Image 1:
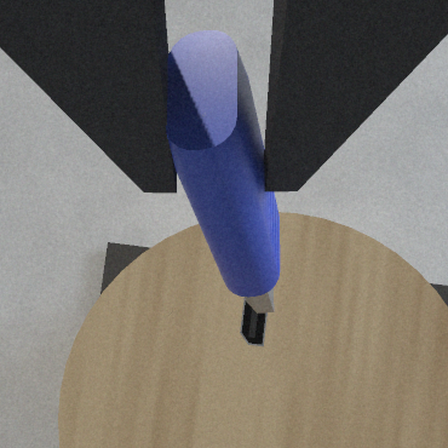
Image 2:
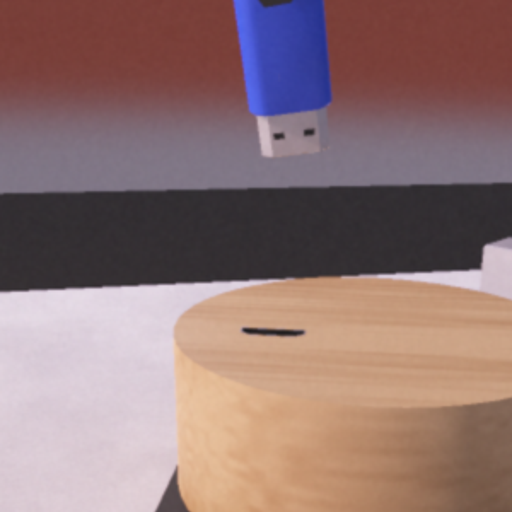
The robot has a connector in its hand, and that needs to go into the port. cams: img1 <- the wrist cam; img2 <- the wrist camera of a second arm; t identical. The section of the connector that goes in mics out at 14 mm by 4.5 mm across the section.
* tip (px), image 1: [260, 274]
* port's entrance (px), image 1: [255, 311]
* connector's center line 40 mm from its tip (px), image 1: [210, 118]
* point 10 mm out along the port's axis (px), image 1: [258, 298]
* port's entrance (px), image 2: [272, 332]
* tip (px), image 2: [296, 151]
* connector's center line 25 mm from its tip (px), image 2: [281, 21]
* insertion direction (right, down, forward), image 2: [-0.02, 0.92, 0.40]
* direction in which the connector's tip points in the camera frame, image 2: [0.11, 0.80, 0.59]
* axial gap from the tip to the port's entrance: 39.9 mm
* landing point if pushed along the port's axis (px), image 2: [292, 335]
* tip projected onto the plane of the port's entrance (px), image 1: [246, 331]
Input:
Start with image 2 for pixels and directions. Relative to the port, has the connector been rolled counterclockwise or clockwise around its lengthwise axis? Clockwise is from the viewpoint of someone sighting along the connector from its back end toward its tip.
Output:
counterclockwise
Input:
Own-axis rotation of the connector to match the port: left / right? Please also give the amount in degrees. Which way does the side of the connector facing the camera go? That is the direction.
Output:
left, 7°
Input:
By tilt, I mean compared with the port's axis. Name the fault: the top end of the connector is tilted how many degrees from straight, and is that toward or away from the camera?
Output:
13 degrees toward the camera
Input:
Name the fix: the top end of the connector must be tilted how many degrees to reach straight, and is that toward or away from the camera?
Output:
13 degrees away from the camera
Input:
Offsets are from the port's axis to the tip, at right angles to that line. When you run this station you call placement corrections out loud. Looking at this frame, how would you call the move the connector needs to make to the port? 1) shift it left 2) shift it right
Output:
1
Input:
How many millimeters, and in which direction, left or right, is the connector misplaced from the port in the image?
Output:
4.4 mm, right
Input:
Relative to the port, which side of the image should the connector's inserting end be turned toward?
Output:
Left
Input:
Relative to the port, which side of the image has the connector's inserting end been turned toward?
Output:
Right
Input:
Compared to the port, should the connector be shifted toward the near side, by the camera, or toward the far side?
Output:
Toward the far side, 1.8 mm.
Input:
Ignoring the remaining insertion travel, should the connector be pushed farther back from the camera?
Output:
Yes.
